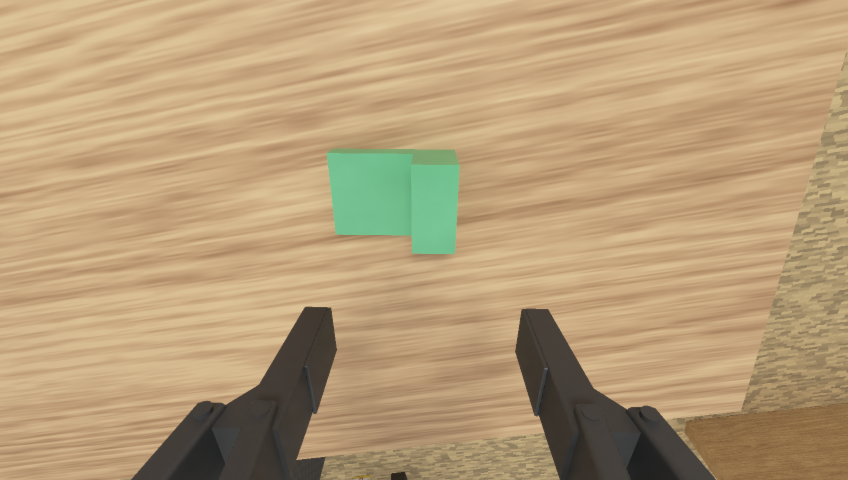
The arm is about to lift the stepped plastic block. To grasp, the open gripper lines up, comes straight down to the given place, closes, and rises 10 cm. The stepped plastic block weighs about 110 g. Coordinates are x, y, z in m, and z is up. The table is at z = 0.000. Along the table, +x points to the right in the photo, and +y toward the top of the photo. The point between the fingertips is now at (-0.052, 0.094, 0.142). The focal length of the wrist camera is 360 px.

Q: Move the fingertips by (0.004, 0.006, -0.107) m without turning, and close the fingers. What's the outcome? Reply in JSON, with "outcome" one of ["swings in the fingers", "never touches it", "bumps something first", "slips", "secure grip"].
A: {"outcome": "secure grip"}

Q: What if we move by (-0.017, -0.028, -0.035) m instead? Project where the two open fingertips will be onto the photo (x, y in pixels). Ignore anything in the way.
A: (324, 325) and (463, 327)
